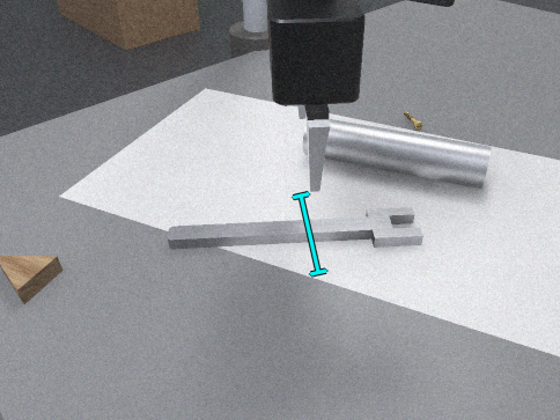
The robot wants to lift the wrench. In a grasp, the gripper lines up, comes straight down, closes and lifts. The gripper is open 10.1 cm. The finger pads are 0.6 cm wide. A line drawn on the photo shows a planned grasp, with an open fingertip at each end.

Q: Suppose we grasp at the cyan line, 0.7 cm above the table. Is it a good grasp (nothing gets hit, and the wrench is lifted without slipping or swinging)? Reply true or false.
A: true
